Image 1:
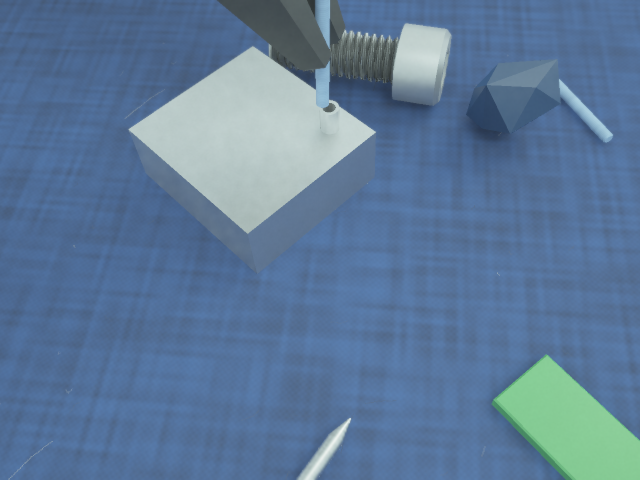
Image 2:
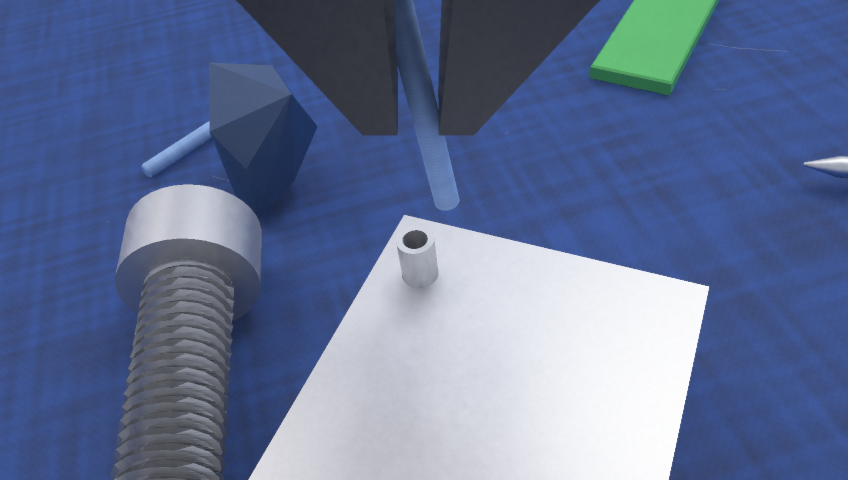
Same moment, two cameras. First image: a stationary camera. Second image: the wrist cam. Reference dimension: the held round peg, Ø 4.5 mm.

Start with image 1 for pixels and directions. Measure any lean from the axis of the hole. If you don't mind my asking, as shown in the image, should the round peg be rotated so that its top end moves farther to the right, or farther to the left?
Its top end should move 3° farther to the left.

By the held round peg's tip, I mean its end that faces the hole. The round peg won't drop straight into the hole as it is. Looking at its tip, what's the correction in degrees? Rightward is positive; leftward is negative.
+3°

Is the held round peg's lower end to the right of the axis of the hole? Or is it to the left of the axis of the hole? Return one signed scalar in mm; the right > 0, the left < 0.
-2.2

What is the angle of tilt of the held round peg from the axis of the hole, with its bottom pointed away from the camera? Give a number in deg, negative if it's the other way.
-5

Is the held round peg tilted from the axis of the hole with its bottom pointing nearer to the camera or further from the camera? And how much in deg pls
5 deg nearer

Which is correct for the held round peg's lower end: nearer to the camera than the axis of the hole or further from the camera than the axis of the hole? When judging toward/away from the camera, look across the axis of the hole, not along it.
nearer

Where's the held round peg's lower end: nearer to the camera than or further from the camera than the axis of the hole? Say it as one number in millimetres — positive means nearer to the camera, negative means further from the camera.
6.4
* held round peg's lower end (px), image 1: (322, 104)
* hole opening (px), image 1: (329, 107)
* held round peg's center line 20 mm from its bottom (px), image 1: (322, 55)
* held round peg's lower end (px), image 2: (447, 203)
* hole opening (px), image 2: (415, 239)
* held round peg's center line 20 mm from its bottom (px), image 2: (425, 116)
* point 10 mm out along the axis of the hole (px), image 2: (409, 201)
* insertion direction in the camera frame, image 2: [0.10, 0.68, 0.73]
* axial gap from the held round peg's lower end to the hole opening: 8.1 mm
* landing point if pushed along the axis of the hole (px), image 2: (450, 234)
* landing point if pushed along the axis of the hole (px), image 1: (323, 121)
